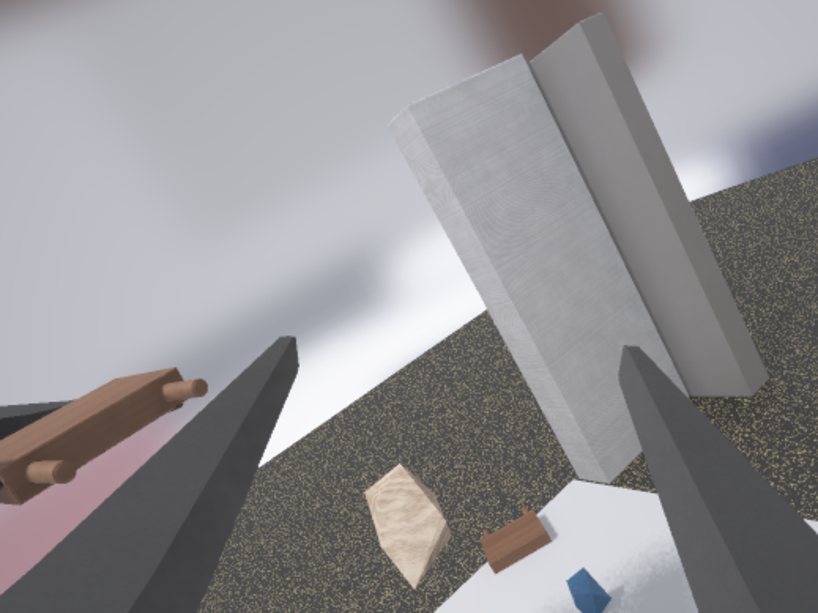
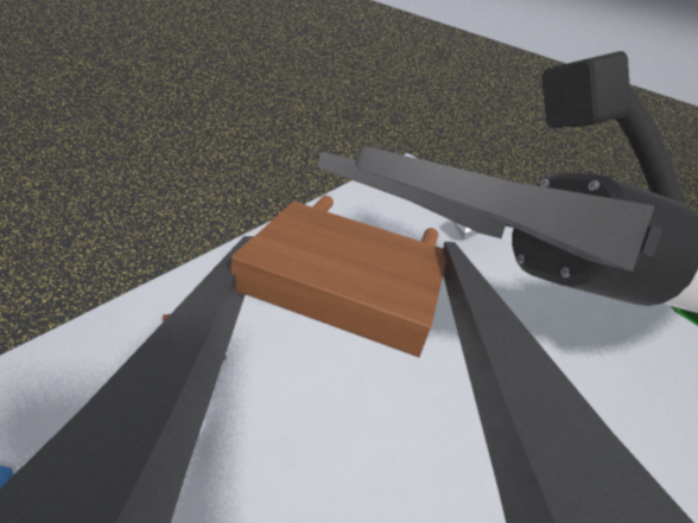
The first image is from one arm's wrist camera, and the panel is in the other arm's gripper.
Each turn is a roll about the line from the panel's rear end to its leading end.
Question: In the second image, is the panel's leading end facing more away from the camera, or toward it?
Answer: Away

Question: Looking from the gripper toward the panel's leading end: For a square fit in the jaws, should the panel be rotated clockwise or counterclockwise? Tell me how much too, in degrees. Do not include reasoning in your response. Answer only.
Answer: 10.6° counterclockwise

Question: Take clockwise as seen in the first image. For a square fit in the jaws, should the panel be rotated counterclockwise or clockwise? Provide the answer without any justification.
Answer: Clockwise
